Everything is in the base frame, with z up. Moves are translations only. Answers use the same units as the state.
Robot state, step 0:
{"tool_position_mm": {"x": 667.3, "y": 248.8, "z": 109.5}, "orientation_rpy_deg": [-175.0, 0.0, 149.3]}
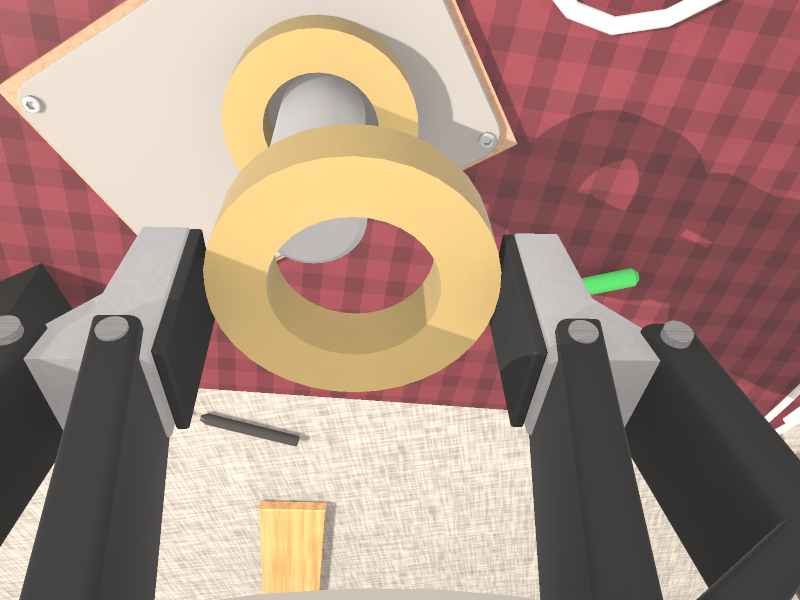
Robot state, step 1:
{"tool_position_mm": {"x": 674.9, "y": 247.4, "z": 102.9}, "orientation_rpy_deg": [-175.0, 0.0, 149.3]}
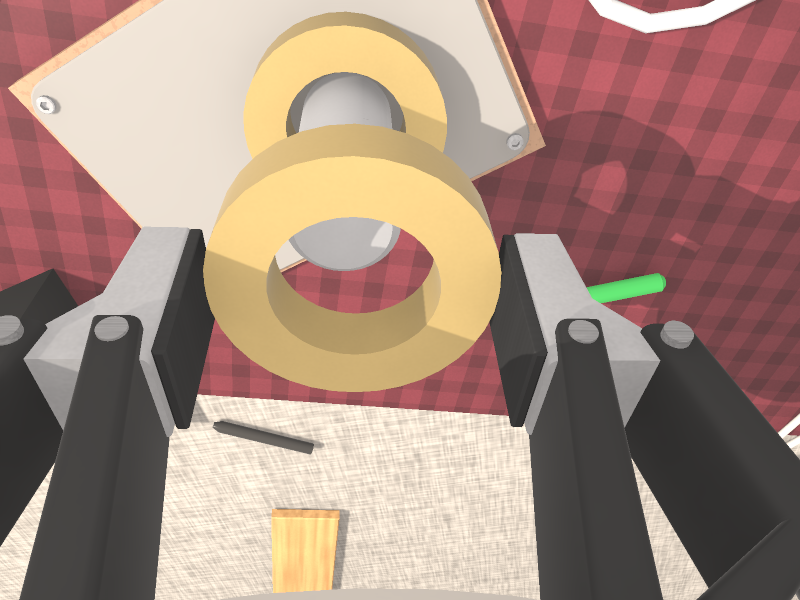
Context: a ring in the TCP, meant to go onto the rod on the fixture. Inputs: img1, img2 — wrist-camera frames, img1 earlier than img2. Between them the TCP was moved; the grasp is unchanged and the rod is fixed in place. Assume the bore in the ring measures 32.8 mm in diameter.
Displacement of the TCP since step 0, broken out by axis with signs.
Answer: {"x": 7.6, "y": -1.4, "z": -6.6}

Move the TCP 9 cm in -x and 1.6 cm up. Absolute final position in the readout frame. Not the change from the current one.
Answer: {"x": 584.9, "y": 247.4, "z": 118.9}
